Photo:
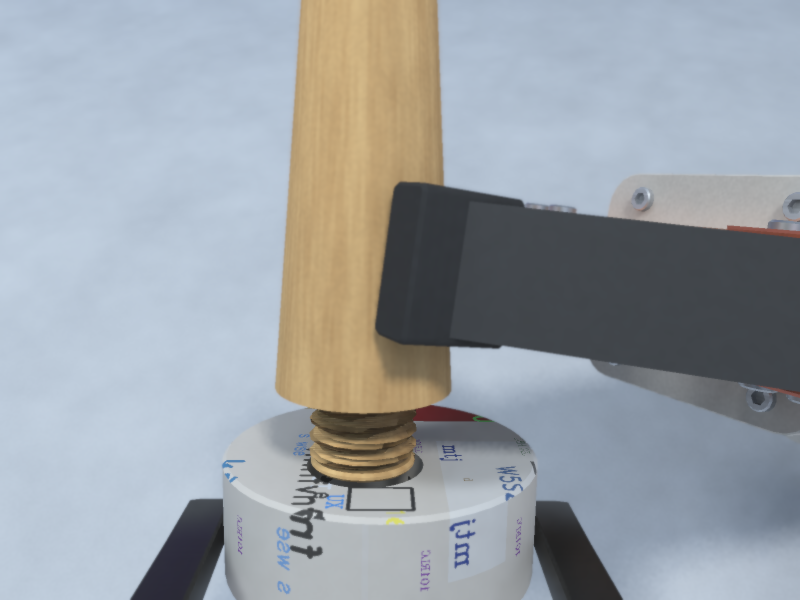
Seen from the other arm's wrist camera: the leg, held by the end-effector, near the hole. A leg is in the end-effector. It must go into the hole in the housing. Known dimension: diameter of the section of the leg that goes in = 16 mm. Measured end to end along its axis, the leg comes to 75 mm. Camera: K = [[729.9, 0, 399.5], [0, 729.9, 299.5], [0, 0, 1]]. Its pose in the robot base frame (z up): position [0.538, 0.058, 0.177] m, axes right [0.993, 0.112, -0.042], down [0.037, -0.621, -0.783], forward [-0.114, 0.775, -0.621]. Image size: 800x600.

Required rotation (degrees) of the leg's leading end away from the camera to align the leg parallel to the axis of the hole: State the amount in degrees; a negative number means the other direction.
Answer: 0.2
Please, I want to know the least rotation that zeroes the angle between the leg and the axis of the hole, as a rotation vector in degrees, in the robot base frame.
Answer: [0, 0, 0]
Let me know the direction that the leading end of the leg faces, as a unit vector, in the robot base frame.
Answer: [-0.01, -0.48, -0.87]
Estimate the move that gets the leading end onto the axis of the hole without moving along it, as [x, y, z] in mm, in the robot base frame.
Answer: [0.4, 0.1, 0.0]
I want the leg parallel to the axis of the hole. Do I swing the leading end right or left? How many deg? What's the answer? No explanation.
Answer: Right, 0.4°
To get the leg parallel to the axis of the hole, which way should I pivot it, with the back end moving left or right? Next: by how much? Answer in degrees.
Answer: Left, 0.4°
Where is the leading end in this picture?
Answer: [362, 462]
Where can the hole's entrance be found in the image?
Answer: [365, 463]
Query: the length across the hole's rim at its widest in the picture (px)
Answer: 116 px
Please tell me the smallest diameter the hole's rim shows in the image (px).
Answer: 46 px
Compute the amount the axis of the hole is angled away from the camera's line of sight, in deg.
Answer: 67.5°
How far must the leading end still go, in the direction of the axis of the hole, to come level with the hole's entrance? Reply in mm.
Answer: 0.2 mm
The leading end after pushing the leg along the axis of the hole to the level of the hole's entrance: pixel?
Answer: [362, 463]
